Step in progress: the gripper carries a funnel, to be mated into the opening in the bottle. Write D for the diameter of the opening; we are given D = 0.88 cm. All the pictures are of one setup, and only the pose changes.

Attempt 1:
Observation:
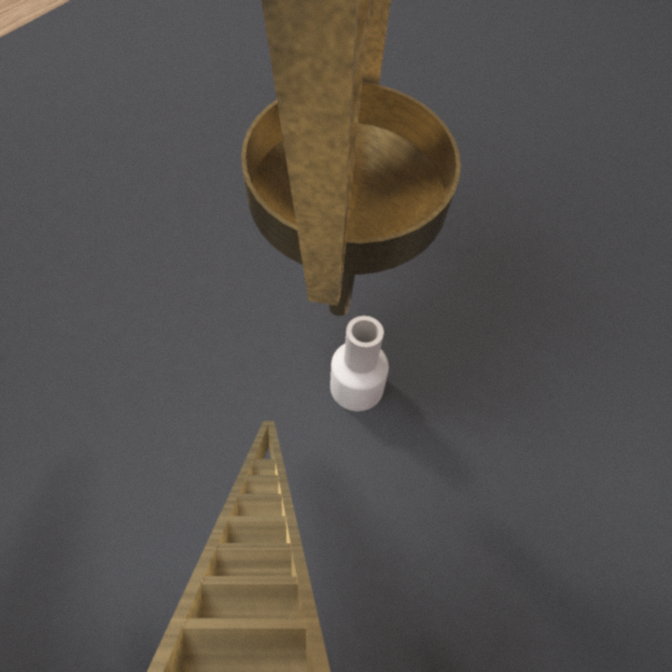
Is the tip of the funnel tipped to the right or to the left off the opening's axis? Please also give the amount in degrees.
1° left
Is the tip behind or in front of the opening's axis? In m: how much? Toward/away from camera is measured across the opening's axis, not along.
0.0042 m in front
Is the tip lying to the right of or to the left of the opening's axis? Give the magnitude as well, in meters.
0.0087 m left
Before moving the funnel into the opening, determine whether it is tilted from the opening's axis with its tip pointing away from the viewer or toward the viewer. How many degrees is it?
6° away
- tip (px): x=339, y=307
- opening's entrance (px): x=365, y=331
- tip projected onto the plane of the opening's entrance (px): x=336, y=339
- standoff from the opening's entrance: 0.0175 m

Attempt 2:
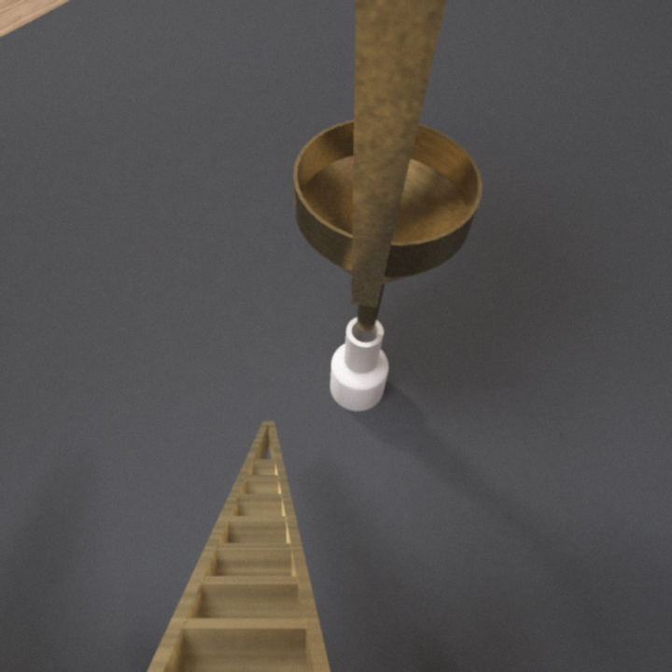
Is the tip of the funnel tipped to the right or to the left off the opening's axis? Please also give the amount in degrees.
0°
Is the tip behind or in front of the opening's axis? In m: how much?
0.0000 m
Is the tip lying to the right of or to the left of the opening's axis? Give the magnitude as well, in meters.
0.0000 m
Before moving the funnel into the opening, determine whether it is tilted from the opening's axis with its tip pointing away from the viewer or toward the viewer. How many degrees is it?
0°
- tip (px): x=366, y=323
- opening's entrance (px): x=365, y=331
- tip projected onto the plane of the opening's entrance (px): x=365, y=331
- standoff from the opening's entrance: 0.0046 m

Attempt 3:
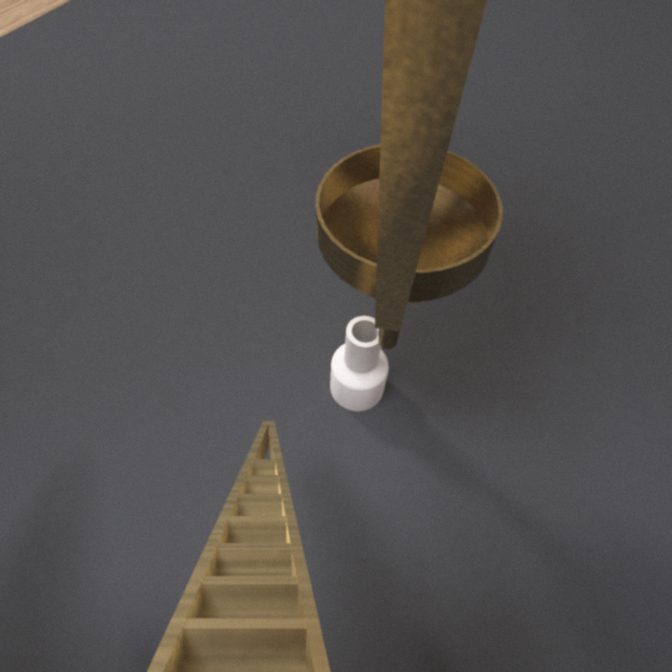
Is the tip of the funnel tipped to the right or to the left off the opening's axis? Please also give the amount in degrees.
2° right
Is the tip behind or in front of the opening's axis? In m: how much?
0.0026 m in front
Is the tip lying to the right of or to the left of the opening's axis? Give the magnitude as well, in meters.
0.0077 m right
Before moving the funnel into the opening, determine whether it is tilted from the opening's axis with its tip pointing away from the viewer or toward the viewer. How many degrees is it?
0°
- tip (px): x=387, y=341
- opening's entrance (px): x=365, y=331
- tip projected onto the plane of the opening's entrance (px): x=387, y=342
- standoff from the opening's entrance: 0.0005 m

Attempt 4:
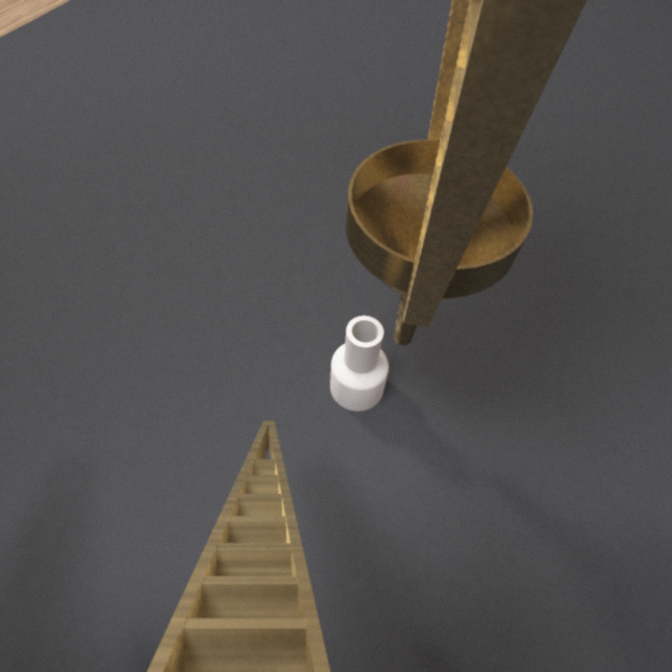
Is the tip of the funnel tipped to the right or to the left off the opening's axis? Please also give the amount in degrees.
0°
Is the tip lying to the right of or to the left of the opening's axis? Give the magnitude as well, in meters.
0.0123 m right
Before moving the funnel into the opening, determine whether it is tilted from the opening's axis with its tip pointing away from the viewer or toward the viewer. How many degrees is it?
0°
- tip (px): x=402, y=337
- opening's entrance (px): x=365, y=331
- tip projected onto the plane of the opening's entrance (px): x=402, y=338
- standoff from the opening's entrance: 0.0006 m

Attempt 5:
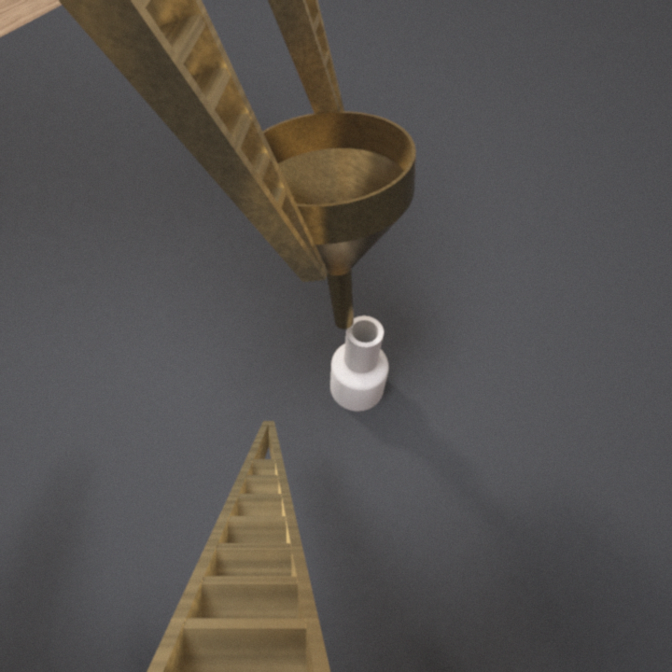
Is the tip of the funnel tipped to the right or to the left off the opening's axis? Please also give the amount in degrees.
8° right
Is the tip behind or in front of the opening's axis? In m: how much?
0.0002 m behind
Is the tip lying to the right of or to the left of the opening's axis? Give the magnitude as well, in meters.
0.0069 m left
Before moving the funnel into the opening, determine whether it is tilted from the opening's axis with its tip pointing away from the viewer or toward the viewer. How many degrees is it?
7° toward
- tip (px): x=344, y=322
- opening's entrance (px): x=365, y=331
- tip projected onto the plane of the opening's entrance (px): x=343, y=328
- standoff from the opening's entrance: 0.0035 m

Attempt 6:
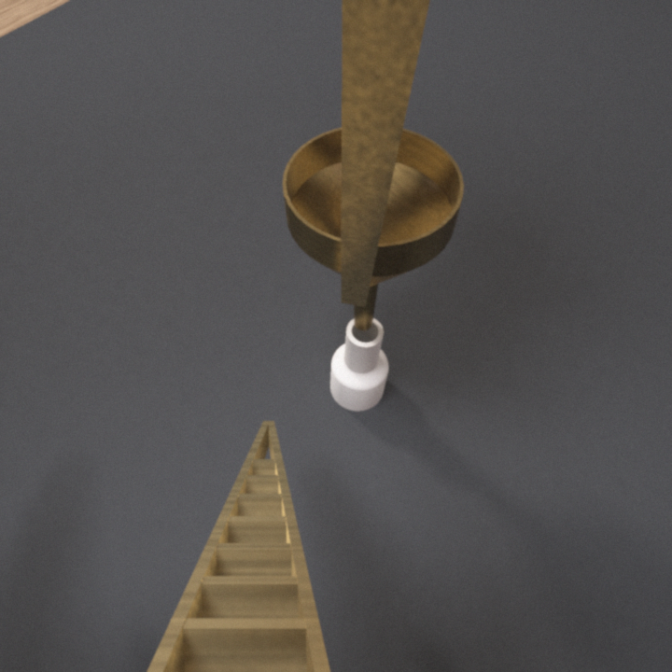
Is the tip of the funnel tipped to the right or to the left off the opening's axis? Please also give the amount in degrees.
2° right
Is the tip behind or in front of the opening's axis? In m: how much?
0.0027 m behind
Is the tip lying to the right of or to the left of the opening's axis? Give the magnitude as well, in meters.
0.0009 m left
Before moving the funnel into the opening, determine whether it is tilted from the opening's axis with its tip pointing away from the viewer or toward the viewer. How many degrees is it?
0°
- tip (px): x=363, y=323
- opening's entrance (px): x=365, y=331
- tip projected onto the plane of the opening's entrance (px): x=363, y=323
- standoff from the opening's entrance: 0.0005 m

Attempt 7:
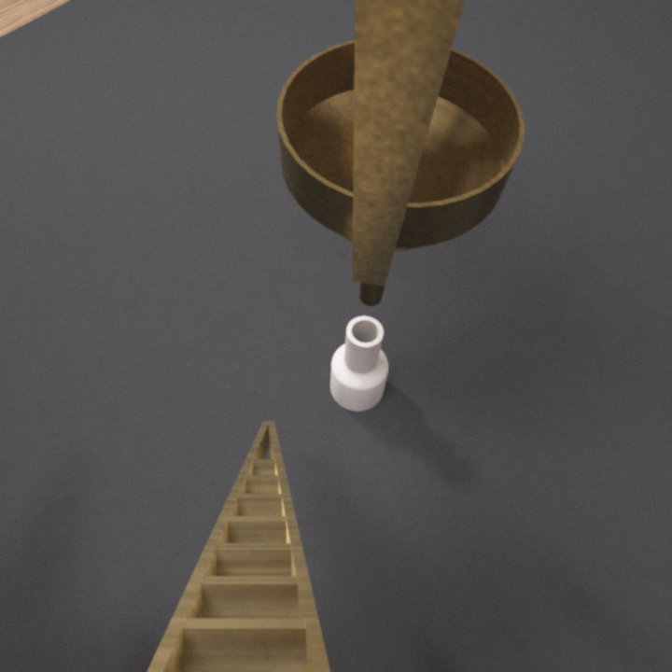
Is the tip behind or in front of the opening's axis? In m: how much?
0.0080 m in front
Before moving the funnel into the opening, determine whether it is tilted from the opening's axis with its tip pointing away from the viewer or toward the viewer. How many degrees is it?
5° away
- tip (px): x=370, y=296
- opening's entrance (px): x=365, y=331
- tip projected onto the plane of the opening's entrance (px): x=362, y=352
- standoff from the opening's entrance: 0.0290 m

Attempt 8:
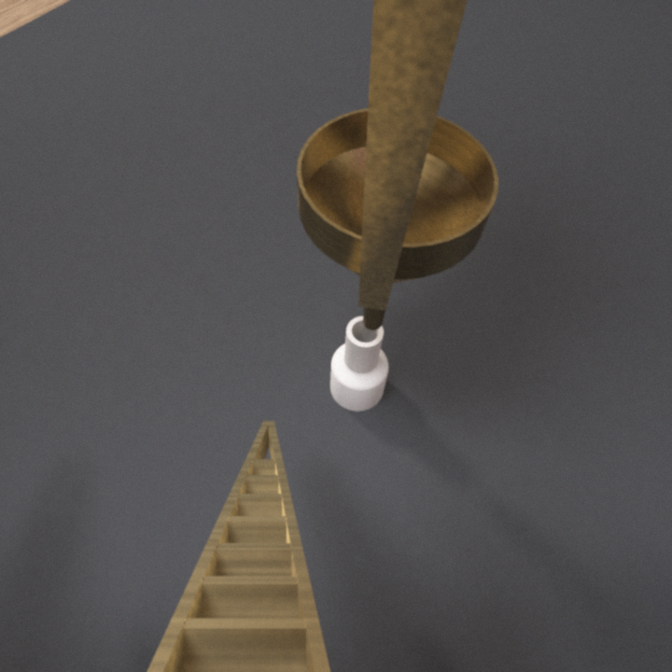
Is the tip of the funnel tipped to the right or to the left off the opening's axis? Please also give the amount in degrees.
0°
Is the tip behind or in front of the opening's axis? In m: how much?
0.0029 m in front
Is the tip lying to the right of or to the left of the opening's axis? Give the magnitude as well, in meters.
0.0019 m right
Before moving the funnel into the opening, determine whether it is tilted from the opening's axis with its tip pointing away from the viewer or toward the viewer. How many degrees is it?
2° away
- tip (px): x=372, y=321
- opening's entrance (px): x=365, y=331
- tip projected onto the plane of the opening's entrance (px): x=369, y=339
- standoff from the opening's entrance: 0.0101 m
